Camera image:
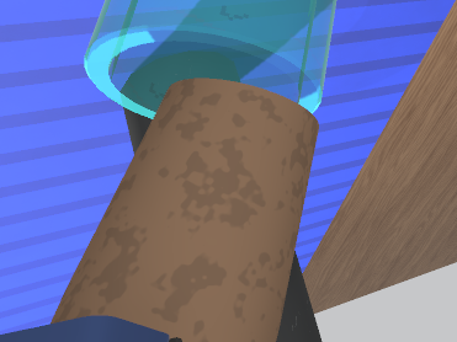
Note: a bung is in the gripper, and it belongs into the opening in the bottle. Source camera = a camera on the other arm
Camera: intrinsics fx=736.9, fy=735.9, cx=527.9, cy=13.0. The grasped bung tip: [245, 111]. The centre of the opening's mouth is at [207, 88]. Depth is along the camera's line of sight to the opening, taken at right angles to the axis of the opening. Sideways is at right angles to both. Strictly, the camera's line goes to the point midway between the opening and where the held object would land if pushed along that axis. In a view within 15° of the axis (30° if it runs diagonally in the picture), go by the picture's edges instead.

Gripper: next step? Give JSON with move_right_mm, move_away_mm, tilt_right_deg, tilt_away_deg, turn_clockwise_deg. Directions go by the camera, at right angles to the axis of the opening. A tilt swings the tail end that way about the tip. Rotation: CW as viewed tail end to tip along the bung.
{"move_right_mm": -4.0, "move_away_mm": 3.0, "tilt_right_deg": 6, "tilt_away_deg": -6, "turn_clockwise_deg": 0}

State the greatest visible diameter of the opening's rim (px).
193 px

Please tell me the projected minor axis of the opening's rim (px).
80 px

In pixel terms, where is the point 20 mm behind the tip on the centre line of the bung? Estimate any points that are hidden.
[172, 322]

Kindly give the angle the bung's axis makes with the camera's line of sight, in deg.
71°

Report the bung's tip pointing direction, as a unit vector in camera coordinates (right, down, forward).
[0.12, -0.85, 0.51]

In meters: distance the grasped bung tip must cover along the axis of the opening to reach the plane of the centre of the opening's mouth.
0.0034 m

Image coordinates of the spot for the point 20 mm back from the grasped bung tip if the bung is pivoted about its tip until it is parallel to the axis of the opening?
[199, 322]

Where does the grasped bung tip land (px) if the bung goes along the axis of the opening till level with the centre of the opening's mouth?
[251, 82]

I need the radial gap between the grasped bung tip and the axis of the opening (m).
0.0051 m
